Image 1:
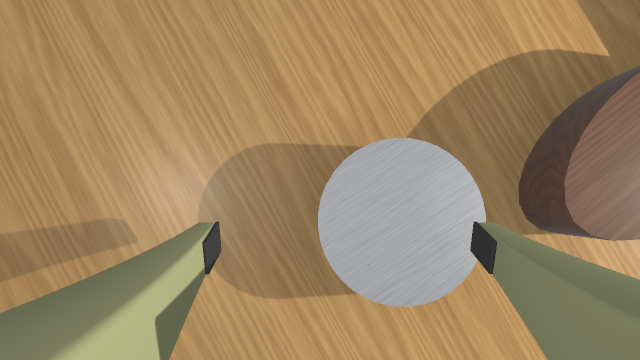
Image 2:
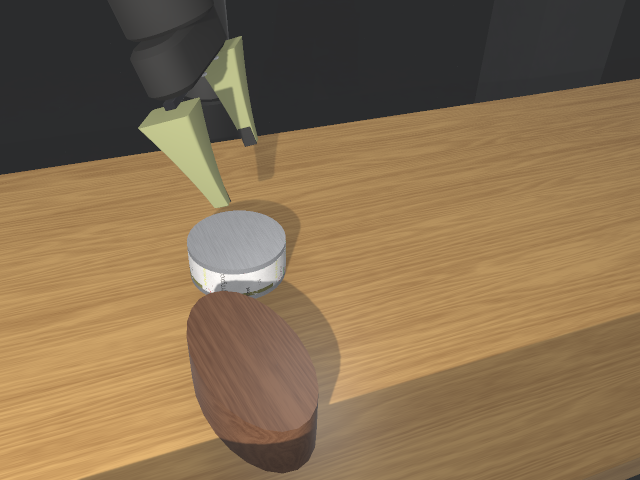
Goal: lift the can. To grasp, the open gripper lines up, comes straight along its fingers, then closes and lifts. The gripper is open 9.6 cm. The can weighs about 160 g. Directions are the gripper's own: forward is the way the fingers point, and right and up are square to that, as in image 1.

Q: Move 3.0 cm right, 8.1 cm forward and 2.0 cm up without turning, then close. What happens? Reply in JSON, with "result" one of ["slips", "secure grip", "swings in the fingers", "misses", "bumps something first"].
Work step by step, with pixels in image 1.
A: Open fingertips: [305, 142] and [475, 142]
Their height above the table: 1.3 cm
Way in: clear.
The fingers overlap it by 2.5 cm from their tips.
They meet a corner or a slope.
That's too steep for friction to hold.
Answer: {"result": "slips"}

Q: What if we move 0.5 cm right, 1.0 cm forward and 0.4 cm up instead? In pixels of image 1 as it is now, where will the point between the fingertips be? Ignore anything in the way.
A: [356, 216]

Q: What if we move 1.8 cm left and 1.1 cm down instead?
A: [299, 261]

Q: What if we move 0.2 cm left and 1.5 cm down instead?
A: [340, 270]

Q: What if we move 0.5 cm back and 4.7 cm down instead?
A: [344, 348]

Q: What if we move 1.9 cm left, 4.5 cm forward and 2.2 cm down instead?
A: [302, 238]

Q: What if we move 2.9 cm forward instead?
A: [341, 209]
